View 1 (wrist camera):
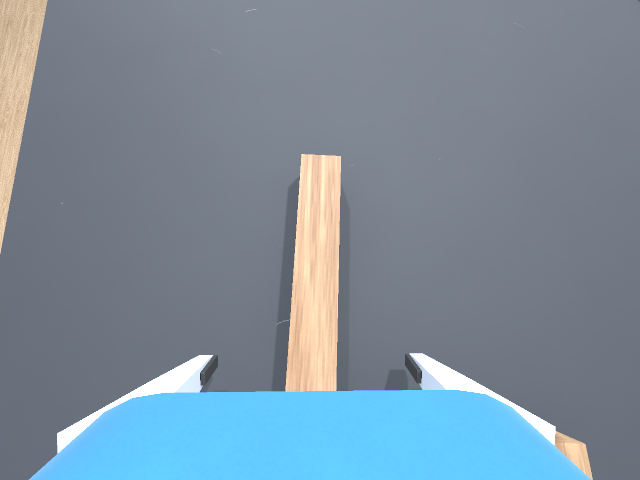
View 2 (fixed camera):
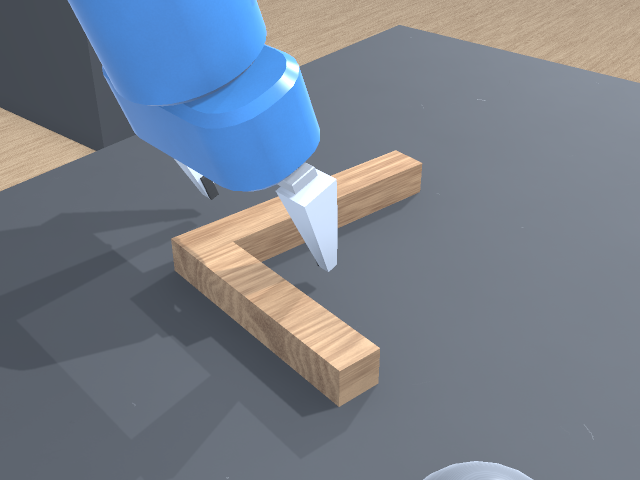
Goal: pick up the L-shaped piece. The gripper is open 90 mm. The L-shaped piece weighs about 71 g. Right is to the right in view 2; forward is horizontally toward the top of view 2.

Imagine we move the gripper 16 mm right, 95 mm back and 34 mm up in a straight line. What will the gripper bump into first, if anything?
Nothing
